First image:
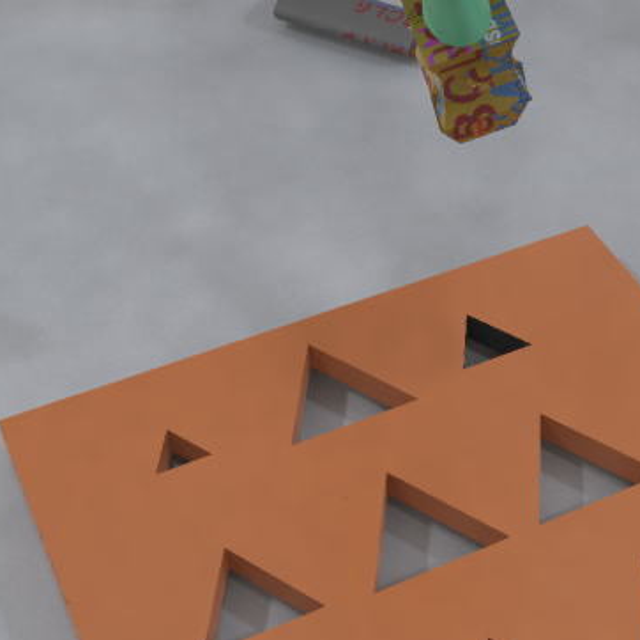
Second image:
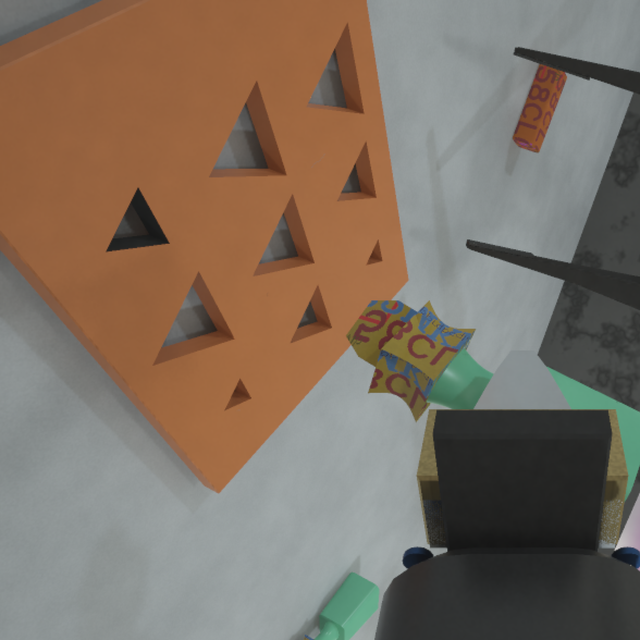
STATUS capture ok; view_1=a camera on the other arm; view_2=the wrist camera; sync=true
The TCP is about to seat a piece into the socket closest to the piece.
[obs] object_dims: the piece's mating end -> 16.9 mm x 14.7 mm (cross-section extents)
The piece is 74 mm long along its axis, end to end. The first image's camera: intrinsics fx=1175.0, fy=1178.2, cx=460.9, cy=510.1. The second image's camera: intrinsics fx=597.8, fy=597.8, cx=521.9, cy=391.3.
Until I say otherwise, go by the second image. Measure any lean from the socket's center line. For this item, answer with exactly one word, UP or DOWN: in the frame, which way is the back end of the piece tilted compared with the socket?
DOWN
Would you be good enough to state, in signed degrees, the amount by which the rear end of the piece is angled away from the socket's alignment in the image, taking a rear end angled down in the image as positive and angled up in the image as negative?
+8°
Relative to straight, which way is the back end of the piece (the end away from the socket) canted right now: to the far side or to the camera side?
Far side
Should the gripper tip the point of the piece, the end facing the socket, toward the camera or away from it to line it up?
Away from it
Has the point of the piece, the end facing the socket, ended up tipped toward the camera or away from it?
Toward the camera
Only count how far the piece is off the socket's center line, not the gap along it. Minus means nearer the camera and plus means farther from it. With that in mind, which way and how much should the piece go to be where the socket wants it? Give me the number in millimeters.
-8 mm
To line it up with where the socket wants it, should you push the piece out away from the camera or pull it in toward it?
Pull in
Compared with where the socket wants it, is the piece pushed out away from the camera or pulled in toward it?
Pushed out
